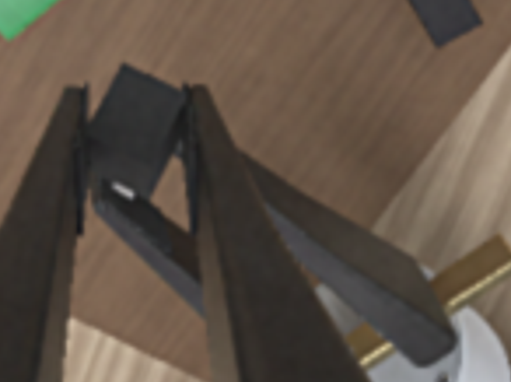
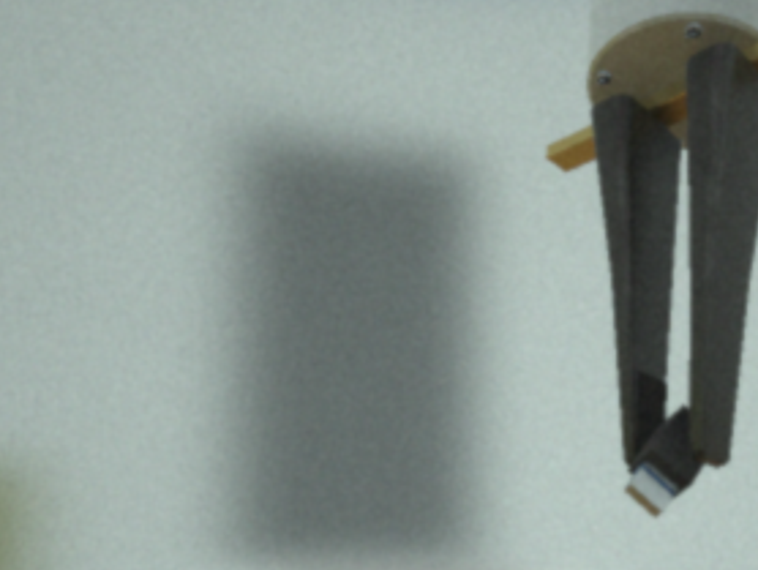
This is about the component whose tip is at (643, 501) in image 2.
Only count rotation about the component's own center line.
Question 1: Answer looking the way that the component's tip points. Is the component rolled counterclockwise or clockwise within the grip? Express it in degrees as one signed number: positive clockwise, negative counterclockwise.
+27

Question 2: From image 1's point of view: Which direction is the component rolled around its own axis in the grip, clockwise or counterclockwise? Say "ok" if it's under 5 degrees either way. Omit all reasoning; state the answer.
Clockwise

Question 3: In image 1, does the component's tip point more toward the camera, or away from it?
Away
